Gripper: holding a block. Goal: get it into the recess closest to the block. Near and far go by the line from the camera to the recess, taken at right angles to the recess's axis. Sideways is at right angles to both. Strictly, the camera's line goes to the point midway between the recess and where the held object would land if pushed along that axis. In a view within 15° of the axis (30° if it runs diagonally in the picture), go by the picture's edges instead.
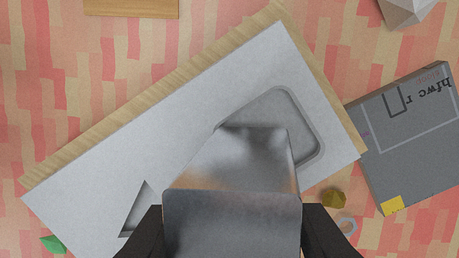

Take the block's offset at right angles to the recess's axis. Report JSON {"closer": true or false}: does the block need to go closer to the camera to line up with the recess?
{"closer": true}
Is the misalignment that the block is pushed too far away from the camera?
Yes
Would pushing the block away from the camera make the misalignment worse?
Yes
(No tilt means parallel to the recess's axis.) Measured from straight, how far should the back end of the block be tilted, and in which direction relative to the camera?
6.5°, away from the camera
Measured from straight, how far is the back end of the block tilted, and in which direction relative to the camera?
6.5°, toward the camera
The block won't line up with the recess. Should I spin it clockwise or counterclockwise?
Spin it 32.7° counterclockwise.
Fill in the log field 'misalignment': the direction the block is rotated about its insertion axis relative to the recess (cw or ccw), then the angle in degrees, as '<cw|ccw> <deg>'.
cw 32.7
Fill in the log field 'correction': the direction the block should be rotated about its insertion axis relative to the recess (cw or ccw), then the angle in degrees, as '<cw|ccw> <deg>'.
ccw 32.7
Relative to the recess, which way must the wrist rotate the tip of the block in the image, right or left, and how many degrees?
Left, 7.5 degrees
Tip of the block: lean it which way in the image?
Left
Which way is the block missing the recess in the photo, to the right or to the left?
It's missing it to the left.
